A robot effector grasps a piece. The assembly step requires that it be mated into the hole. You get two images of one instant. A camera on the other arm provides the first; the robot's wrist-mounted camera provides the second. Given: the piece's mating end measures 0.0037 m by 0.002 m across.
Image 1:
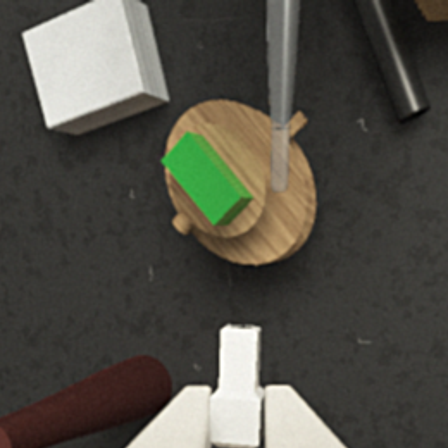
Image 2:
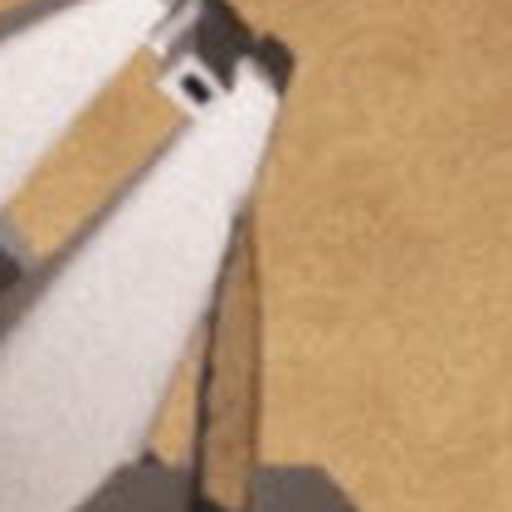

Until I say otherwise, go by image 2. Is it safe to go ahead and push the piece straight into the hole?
Not yet. Swing the piece's tail end 2° away from the viewer, pivoting on its tip. Twist it 24° anticlockwise, as seen from its tail end. Shift the piece 6.0 mm to the left and 2.0 mm toward the viewer. Then slide it straight in.
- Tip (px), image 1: (279, 191)
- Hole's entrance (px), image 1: (241, 327)
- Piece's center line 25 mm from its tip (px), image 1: (282, 45)
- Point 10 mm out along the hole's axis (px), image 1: (243, 275)
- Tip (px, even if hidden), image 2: (244, 204)
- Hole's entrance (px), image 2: (196, 89)
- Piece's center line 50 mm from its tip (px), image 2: (226, 434)
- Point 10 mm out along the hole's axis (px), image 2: (192, 122)
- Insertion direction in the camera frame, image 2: [0.00, -0.53, 0.85]
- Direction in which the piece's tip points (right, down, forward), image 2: [0.01, -0.50, 0.87]
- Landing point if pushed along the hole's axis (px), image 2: (249, 112)
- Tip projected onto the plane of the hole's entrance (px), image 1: (272, 327)
